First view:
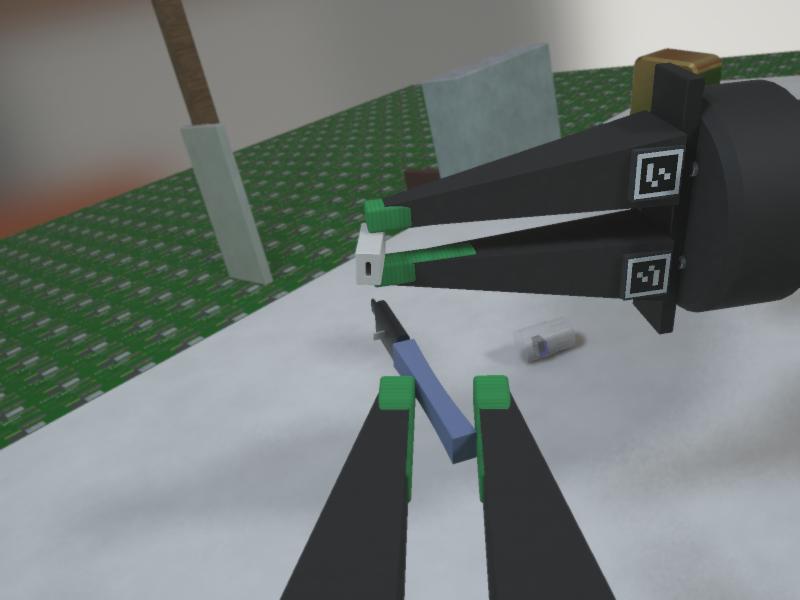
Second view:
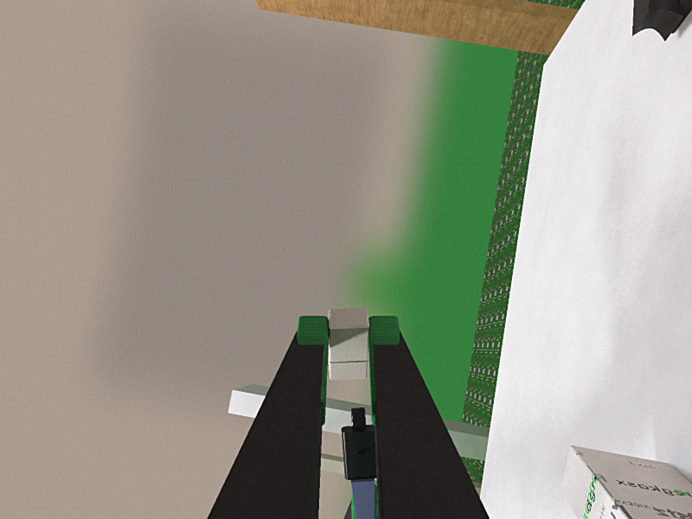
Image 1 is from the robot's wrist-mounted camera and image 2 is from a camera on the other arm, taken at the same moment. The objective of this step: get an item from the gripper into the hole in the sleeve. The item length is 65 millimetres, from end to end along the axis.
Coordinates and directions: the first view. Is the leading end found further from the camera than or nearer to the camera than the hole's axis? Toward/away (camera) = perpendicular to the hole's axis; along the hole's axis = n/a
further
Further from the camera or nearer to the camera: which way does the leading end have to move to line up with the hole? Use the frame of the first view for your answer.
nearer
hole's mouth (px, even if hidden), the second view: (347, 370)
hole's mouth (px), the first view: (368, 269)
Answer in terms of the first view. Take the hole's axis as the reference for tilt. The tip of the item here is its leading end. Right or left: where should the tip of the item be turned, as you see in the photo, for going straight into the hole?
right
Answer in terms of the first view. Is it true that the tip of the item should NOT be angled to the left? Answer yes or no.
yes
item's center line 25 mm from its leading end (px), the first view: (402, 351)
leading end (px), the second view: (357, 408)
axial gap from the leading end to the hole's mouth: 16.5 mm
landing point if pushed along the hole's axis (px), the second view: (359, 376)
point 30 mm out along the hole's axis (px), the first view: (359, 317)
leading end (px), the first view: (372, 304)
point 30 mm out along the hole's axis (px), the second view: (346, 426)
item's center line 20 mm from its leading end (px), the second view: (361, 460)
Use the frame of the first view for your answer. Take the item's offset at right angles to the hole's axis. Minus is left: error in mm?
3.2 mm
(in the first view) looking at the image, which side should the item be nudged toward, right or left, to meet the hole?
left
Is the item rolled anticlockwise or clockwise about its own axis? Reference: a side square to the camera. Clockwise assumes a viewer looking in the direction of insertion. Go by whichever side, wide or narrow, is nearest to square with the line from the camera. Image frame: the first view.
clockwise
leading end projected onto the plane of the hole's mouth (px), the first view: (376, 279)
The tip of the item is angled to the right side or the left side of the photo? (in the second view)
It is angled to the left side.
